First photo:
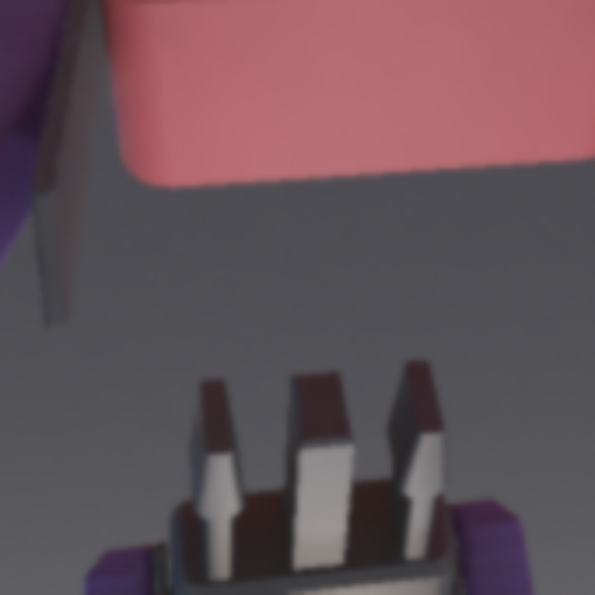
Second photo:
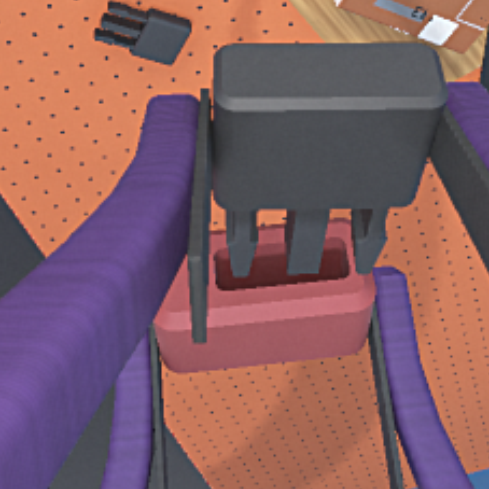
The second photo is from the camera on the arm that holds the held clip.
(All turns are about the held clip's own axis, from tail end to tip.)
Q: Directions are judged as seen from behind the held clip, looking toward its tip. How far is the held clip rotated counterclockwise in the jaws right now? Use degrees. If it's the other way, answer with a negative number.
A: 0.0
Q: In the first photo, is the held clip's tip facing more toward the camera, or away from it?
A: toward
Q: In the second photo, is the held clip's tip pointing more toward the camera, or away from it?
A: away
